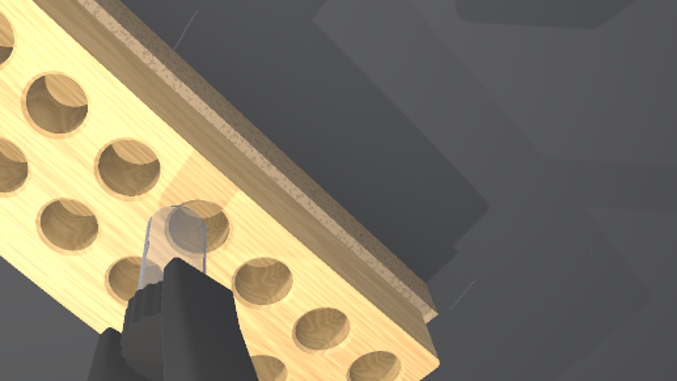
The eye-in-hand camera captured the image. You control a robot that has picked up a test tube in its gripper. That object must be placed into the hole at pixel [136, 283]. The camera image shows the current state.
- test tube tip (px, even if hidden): (176, 229)
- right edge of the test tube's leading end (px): (203, 233)
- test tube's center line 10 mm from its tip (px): (175, 247)
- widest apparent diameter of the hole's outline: 58 px
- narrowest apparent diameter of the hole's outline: 46 px
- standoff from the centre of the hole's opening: 5.3 mm
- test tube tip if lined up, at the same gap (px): (134, 292)
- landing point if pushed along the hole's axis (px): (177, 221)
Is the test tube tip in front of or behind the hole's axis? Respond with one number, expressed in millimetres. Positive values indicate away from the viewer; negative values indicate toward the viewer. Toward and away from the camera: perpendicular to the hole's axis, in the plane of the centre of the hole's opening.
-26.6
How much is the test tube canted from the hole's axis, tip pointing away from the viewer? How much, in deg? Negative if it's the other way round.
0
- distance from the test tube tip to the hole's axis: 28.2 mm
